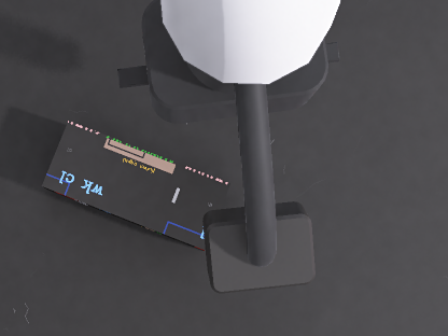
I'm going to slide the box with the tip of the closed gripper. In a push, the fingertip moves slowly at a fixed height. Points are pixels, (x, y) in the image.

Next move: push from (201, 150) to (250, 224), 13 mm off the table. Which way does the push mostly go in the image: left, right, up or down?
down

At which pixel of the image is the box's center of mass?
(136, 186)

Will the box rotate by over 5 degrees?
Yes
